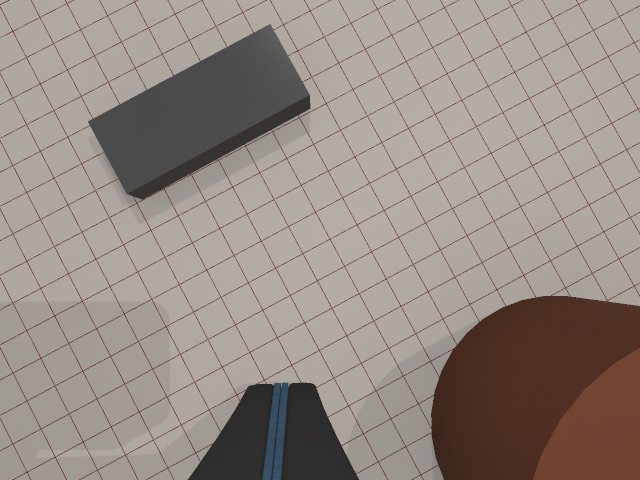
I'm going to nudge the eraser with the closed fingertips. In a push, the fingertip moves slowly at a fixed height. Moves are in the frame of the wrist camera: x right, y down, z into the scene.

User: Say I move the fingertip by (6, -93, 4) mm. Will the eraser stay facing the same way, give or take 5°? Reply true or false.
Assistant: false
